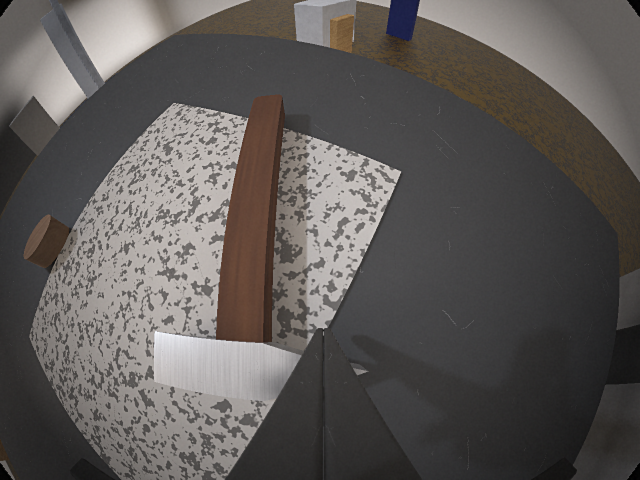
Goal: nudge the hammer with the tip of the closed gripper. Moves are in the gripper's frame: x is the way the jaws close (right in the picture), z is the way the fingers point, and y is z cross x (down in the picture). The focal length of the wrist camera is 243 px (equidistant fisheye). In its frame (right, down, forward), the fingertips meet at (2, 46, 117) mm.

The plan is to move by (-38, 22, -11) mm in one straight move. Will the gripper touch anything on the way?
Yes.

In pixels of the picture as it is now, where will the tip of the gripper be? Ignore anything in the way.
(250, 374)

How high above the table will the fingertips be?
18 mm

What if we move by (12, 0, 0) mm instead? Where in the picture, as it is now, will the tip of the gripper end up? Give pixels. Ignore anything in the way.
(346, 330)

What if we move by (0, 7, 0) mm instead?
(323, 343)

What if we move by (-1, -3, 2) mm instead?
(322, 324)

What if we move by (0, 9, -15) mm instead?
(323, 361)

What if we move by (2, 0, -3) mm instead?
(327, 333)

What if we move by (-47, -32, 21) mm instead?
(242, 262)
